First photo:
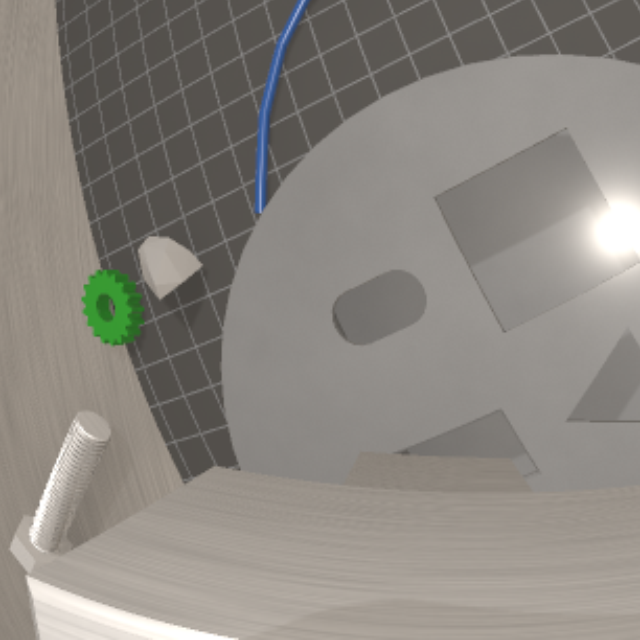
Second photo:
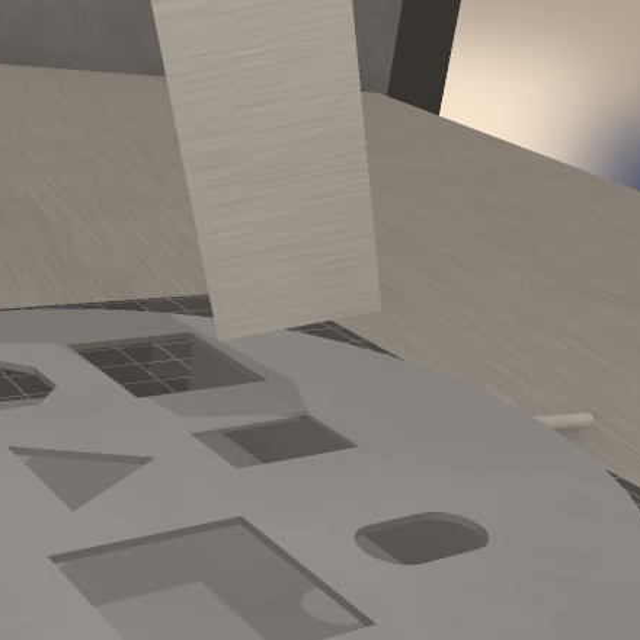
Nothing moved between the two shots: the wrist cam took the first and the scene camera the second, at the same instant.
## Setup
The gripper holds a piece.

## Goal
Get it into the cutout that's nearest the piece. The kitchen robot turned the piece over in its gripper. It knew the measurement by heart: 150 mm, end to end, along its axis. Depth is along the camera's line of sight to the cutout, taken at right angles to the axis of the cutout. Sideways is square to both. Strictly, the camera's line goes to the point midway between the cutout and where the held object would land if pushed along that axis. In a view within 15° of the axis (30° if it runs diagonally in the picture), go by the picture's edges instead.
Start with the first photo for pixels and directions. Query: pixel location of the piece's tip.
(436, 495)
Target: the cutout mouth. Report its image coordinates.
(464, 465)
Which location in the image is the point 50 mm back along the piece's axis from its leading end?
(441, 553)
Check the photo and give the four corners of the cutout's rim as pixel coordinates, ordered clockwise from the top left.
(395, 455), (500, 411), (537, 472), (431, 513)
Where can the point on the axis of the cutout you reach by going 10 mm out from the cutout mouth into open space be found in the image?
(457, 475)
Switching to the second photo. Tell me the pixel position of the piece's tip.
(293, 304)
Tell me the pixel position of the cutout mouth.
(276, 437)
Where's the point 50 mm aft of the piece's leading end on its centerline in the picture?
(265, 111)
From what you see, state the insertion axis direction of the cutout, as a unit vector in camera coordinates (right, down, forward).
[-0.11, 0.88, 0.47]
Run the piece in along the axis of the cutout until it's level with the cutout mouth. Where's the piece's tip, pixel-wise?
(273, 444)
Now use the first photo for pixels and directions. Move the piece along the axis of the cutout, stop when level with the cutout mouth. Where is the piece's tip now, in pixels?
(467, 452)
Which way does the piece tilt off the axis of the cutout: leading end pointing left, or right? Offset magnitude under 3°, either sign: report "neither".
left
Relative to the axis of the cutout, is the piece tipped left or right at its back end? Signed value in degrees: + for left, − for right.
-9
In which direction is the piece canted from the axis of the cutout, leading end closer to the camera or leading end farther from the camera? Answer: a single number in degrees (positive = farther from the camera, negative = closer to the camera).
16
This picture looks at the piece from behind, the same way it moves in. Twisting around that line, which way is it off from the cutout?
Clockwise.
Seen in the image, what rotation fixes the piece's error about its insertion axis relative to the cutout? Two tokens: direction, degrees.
anticlockwise 29
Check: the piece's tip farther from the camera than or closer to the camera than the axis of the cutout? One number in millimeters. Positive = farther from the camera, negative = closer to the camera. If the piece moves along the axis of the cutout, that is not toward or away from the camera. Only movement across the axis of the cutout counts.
-4.9
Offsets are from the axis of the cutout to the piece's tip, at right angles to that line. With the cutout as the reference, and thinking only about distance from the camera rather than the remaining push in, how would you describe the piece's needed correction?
Further from the camera
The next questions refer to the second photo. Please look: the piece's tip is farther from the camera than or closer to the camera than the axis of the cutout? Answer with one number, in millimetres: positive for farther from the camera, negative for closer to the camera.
-5.2
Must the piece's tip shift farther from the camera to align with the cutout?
yes
